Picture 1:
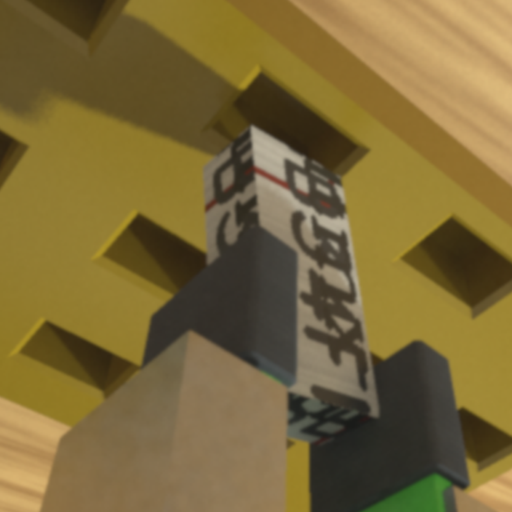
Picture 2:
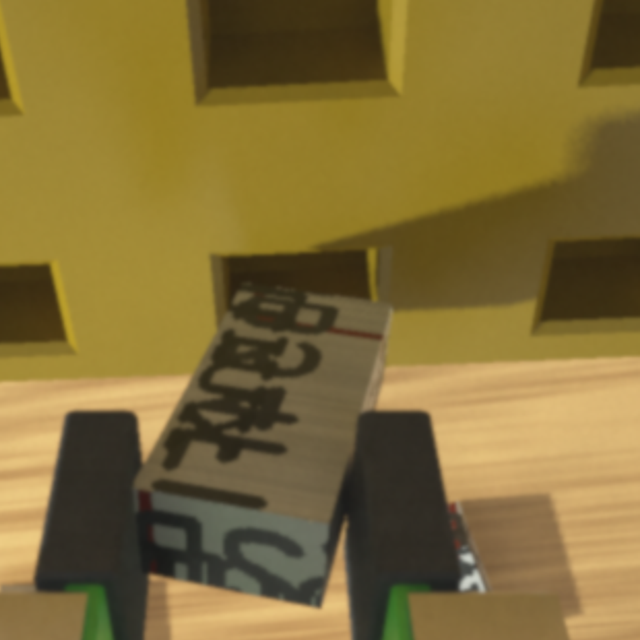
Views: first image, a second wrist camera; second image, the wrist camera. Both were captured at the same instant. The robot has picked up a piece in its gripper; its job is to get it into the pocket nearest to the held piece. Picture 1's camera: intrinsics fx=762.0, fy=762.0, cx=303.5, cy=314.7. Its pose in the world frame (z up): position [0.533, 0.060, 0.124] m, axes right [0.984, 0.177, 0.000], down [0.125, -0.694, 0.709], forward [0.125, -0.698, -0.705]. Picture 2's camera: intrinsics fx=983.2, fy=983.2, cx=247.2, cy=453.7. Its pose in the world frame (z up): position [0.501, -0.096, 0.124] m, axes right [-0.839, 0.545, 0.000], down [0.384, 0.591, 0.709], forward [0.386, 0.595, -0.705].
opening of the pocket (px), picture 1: [285, 141]
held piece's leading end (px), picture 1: [273, 172]
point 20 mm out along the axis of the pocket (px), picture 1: [283, 207]
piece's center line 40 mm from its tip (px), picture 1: [295, 377]
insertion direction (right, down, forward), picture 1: [0.00, -0.71, 0.71]
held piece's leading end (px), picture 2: [314, 332]
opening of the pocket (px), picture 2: [301, 299]
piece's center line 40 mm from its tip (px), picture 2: [243, 509]
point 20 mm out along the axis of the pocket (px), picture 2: [307, 385]
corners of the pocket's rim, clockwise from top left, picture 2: [220, 261], [381, 254], [377, 334], [227, 340]
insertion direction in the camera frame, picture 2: [0.00, -0.71, 0.71]
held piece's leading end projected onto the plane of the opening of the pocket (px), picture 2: [311, 292]
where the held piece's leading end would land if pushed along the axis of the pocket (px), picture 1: [275, 142]
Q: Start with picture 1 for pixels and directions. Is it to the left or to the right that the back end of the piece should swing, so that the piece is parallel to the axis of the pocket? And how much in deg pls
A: left, 7 deg
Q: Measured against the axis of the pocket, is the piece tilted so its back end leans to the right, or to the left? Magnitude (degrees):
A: right, 7 deg
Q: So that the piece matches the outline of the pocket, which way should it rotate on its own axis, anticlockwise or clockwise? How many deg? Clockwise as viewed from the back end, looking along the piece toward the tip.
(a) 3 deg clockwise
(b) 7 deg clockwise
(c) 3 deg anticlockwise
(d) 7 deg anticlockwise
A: c
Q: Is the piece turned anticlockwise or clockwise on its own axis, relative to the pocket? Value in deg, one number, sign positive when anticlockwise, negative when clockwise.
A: -3
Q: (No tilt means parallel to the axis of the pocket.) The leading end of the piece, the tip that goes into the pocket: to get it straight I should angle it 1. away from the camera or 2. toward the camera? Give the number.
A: 1
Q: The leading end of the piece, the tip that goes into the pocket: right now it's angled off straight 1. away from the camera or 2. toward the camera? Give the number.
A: 2
